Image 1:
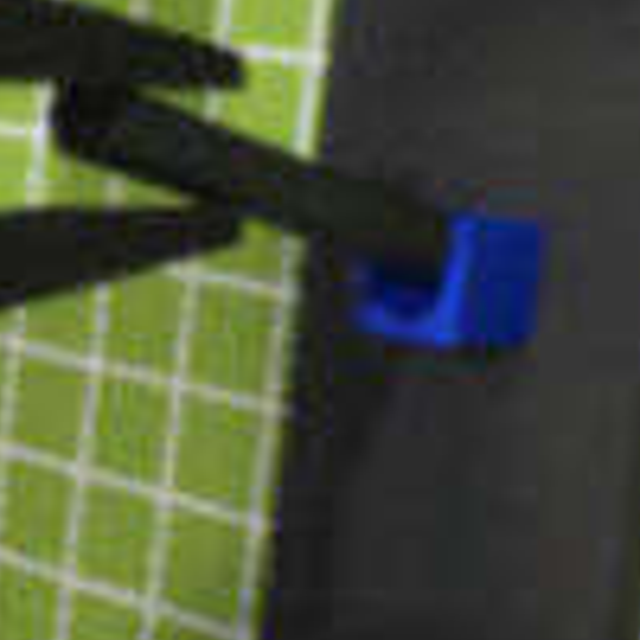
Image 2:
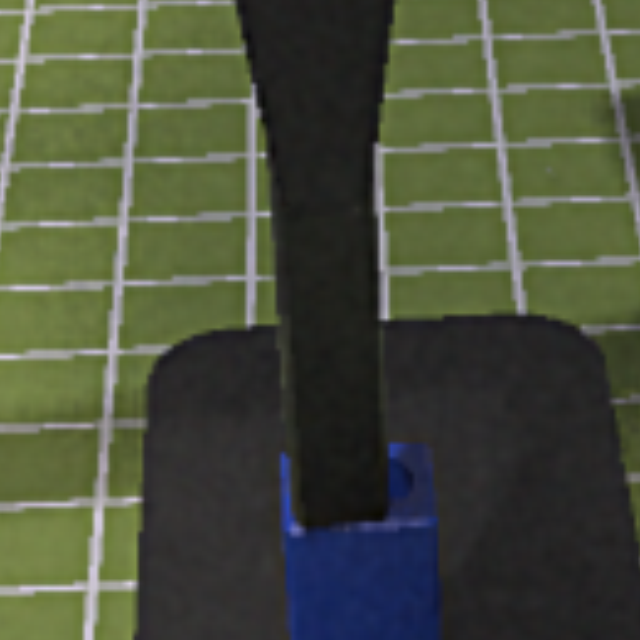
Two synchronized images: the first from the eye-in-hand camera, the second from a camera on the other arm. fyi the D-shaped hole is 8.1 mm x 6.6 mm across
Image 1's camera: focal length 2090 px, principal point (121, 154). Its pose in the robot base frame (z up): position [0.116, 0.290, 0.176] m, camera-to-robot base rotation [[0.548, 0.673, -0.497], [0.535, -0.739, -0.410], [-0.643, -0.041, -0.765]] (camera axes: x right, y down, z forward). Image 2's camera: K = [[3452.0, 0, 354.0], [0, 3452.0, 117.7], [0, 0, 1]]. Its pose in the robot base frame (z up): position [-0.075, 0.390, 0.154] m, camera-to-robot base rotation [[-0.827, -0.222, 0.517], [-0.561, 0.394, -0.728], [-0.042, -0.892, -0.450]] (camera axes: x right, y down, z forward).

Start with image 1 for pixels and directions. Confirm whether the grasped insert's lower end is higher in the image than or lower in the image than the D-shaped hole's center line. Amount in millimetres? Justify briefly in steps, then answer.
Leading end at (420, 237), D-shaped hole at (406, 275)
Gap along the axis ≈ 0.6 mm
Pushed straight in, it lands at (424, 237)
Its miss has a component of 38.0 px toward the top of the picture
Scale that way ≈ 11.51 px/mm
Offset = 38.0 / 11.51 = 3.3 mm
Answer: Higher, 3.3 mm
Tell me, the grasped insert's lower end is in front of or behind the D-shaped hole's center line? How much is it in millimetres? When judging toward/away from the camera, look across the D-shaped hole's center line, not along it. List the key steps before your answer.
Image 1: leading end at (420, 237), D-shaped hole at (406, 275)
Image 2: leading end at (340, 504), D-shaped hole at (357, 482)
Let g be the gap along the axis, d the offset away from image 1's camera, and s the offset downward in image 1
s ≈ -3.3 mm
In image 1 it looks -1.3 mm out along the axis: 0.53 g + 0.85 d + 0.01 s = -1.3
In image 2 it looks -1.4 mm out along the axis: 0.84 g + 0.08 d + 0.54 s = -1.4
Solving: g = 0.6 mm, d = -1.9 mm
Answer: In front, 1.9 mm
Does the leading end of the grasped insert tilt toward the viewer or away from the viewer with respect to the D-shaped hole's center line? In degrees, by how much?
Away, 2°
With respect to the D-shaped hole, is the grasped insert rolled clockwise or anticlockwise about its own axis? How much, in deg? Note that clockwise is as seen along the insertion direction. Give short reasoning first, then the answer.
Across its leading end, its midline runs from (416, 269) to (424, 206)
Matched to the D-shaped hole, that would run from (413, 268) to (427, 206)
So it's rolled about 6° anticlockwise
Answer: Anticlockwise, 6°
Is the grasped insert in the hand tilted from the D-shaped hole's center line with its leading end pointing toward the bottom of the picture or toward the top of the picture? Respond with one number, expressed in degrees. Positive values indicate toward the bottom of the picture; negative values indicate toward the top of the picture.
10
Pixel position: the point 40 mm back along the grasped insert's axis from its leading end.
(141, 132)
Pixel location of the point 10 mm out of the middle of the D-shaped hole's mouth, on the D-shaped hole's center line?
(341, 276)
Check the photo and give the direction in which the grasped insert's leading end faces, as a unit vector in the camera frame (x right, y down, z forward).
[0.61, 0.22, 0.76]
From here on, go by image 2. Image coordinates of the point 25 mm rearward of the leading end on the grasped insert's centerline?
(324, 228)
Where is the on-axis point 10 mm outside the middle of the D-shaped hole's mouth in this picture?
(351, 362)
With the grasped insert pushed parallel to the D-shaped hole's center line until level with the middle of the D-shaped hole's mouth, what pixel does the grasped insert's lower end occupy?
(340, 511)
